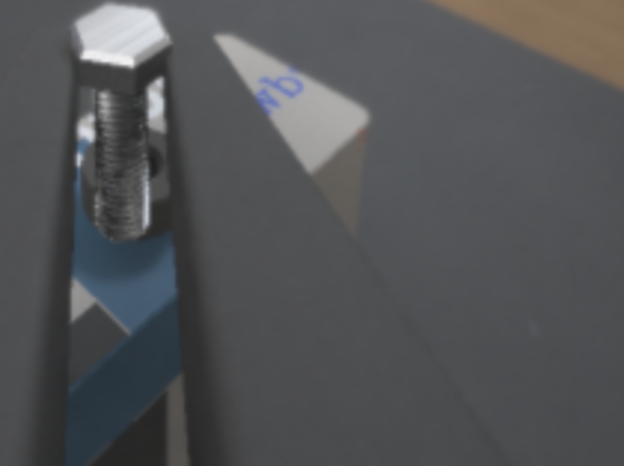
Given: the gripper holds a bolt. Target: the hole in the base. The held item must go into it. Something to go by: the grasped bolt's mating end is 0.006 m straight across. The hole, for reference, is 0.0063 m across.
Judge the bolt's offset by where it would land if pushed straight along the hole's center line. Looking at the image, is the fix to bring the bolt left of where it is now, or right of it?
The fix is to bring it right.
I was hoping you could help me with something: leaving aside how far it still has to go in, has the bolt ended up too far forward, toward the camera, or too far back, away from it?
forward
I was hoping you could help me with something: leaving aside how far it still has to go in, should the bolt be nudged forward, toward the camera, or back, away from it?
back
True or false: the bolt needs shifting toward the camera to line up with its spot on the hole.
False
